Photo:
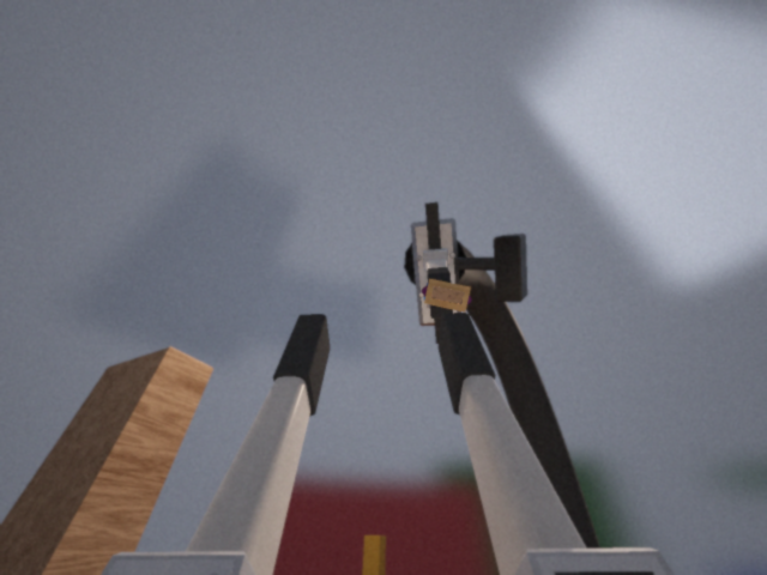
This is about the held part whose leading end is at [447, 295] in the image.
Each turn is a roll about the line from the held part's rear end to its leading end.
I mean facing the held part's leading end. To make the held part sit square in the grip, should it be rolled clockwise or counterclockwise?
counterclockwise
